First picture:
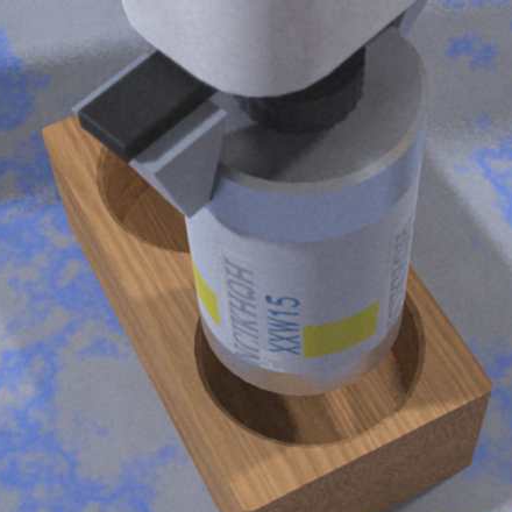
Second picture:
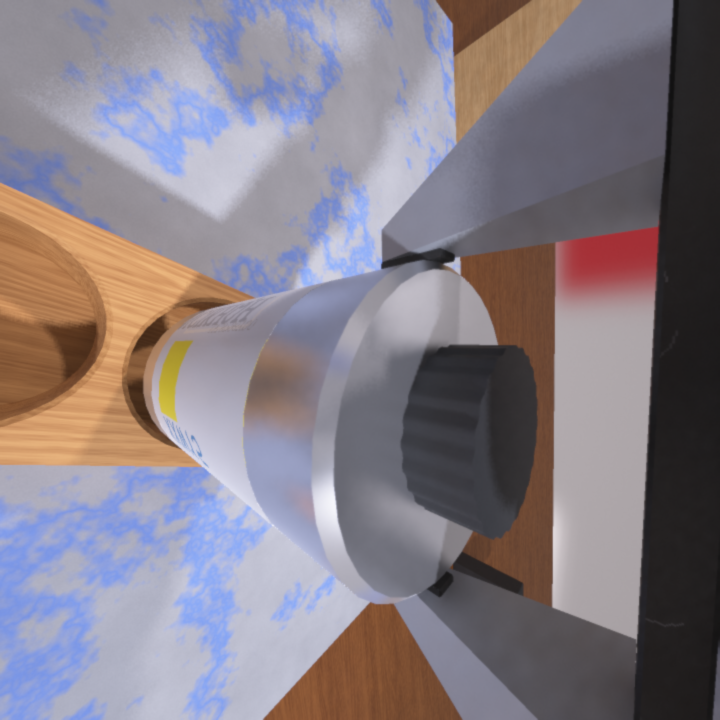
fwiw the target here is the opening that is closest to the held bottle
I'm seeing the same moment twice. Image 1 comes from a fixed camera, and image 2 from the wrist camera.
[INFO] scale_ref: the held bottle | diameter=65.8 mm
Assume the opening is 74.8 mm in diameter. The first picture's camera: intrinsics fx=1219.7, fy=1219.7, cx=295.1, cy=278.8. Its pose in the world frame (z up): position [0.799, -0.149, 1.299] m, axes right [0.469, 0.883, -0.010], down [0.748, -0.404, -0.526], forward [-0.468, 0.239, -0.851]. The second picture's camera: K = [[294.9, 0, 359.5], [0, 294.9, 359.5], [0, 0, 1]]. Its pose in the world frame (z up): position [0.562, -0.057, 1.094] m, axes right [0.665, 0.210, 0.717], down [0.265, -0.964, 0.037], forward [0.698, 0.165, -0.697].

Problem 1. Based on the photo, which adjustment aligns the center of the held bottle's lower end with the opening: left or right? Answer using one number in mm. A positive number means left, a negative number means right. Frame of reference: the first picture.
-2.7

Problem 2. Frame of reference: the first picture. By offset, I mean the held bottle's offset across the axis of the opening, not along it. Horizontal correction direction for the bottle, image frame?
right

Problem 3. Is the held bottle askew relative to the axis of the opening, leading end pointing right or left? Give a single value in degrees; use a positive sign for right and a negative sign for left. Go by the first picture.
0

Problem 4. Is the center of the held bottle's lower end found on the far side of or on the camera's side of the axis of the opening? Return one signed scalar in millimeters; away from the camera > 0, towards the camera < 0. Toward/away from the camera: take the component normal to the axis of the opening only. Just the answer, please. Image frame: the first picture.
1.3

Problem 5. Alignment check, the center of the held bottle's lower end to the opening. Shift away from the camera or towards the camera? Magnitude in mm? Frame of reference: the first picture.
1.3 mm towards
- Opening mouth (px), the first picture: (309, 341)
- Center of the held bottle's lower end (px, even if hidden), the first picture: (301, 307)
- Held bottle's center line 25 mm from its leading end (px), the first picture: (300, 266)
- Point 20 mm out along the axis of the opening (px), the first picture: (309, 311)
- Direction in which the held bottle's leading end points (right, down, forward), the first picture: [0.01, 0.53, 0.85]
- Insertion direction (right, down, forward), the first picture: [0.01, 0.53, 0.85]
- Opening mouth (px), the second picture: (218, 374)
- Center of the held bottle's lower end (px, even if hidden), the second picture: (228, 379)
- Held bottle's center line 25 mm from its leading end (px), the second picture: (253, 385)
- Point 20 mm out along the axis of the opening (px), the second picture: (234, 377)
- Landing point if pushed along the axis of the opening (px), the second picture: (212, 376)
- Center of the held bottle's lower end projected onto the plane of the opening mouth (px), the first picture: (301, 337)
